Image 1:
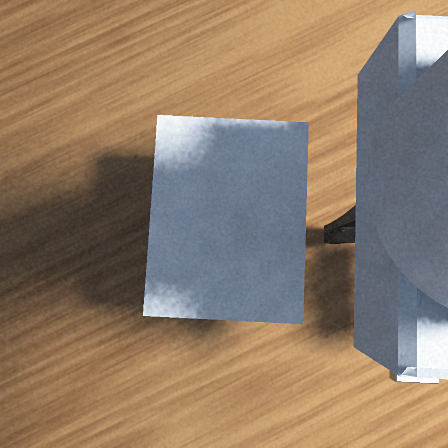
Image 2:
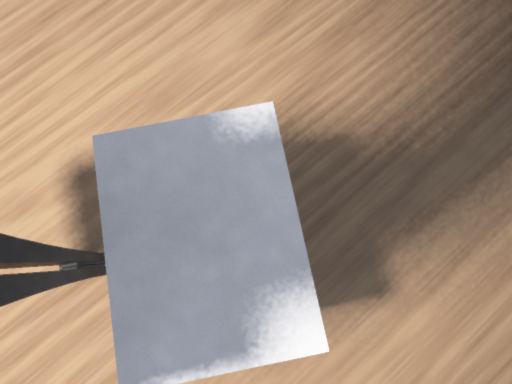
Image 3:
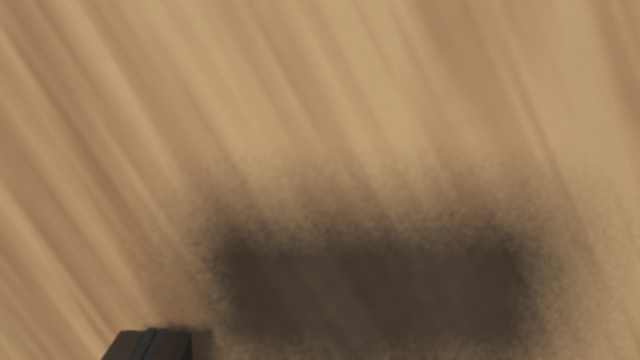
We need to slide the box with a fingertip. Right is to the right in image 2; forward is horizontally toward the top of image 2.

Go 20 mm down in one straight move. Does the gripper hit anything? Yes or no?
Yes
